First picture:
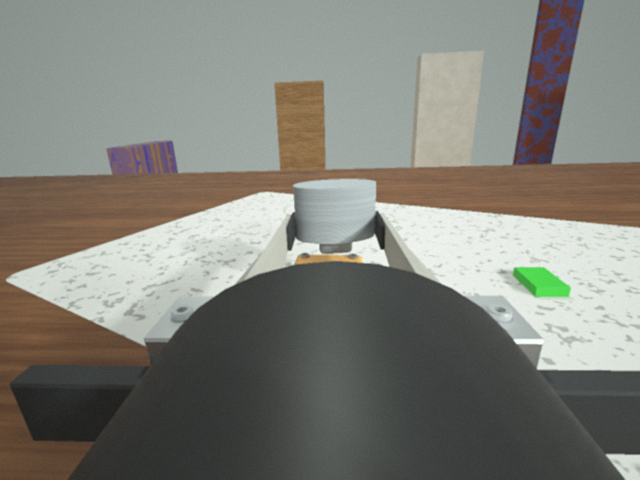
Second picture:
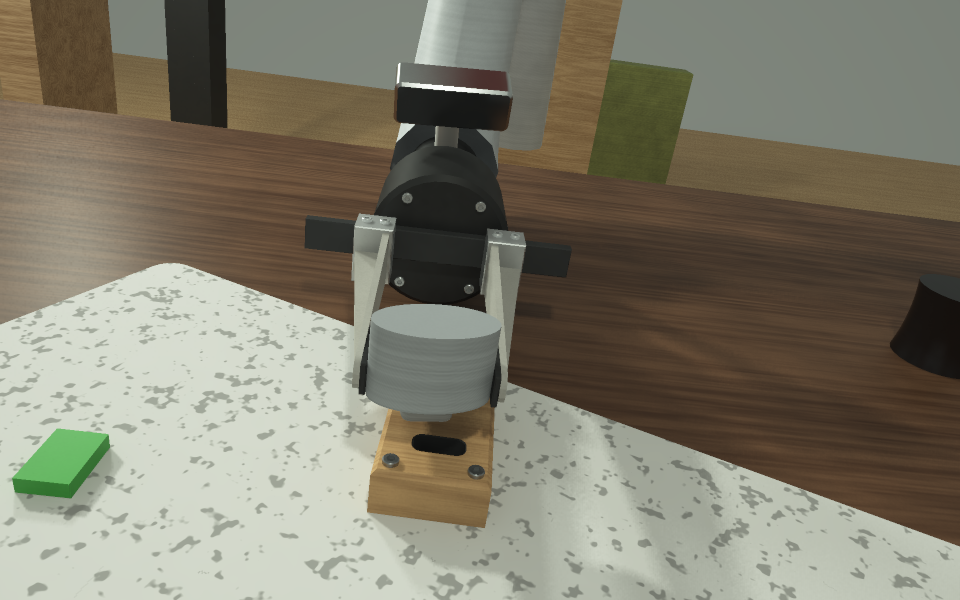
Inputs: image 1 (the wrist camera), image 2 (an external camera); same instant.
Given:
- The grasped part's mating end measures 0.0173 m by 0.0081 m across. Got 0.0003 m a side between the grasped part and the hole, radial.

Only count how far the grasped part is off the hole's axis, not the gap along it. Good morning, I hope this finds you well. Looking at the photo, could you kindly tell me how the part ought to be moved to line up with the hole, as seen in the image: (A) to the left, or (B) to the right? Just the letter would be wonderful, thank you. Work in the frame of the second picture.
B
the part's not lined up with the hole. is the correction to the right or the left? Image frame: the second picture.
to the right
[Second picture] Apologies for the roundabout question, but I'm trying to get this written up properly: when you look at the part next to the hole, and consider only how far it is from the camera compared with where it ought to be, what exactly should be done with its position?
Move it closer to the camera
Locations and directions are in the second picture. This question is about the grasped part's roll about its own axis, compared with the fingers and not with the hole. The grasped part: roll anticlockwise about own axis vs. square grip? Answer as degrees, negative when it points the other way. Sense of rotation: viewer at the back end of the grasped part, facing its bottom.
7.6
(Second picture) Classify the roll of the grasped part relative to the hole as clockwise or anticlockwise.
Anticlockwise
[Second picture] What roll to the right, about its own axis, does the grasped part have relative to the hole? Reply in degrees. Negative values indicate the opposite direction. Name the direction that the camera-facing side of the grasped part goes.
11.5
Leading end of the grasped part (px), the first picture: (335, 250)
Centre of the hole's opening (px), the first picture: (325, 266)
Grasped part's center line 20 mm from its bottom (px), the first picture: (335, 214)
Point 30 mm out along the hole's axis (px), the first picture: (324, 213)
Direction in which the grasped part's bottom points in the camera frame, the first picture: [0.03, 0.94, 0.34]
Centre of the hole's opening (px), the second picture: (439, 444)
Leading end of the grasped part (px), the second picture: (425, 414)
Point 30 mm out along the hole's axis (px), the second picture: (449, 369)
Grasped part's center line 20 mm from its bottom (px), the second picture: (432, 363)
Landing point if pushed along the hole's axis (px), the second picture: (422, 438)
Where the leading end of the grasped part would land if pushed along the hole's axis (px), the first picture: (335, 267)
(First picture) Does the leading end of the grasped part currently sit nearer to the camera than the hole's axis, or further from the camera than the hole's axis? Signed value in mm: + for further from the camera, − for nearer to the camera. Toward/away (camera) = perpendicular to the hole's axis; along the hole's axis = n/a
-2.5
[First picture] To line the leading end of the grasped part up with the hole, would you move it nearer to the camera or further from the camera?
Further
